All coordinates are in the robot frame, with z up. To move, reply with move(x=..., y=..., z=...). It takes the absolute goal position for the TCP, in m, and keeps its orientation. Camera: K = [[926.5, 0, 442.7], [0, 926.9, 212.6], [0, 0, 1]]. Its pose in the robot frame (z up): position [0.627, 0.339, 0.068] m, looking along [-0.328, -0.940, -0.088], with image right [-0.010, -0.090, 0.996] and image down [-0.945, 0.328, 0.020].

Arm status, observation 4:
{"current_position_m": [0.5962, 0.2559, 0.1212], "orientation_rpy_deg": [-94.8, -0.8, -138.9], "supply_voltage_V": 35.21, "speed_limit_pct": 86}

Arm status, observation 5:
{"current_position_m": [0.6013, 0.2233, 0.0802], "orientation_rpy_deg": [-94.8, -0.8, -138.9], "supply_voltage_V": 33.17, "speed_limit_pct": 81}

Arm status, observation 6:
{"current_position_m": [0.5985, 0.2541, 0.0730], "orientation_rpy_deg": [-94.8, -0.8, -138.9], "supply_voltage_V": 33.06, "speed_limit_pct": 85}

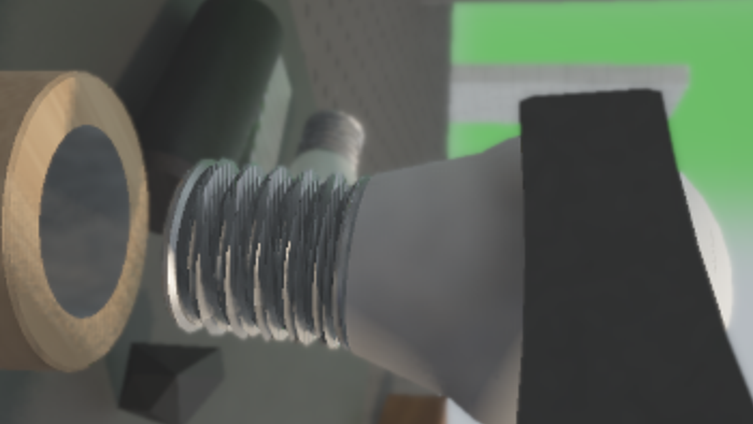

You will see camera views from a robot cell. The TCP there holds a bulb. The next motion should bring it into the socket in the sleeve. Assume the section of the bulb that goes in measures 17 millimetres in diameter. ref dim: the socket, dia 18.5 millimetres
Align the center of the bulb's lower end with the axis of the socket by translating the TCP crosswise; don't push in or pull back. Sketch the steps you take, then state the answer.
Now at [0.5985, 0.2541, 0.0730]
Move by [0.0022, 0.0005, 0.0000]
x: 0.5985 + 0.0022 = 0.6007
y: 0.2541 + 0.0005 = 0.2546
z: 0.0730 + 0.0000 = 0.0730
Final answer: move(x=0.6007, y=0.2546, z=0.0730)

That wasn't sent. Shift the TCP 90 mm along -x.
move(x=0.5085, y=0.2541, z=0.0730)

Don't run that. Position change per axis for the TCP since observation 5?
[-0.0028, 0.0308, -0.0072]
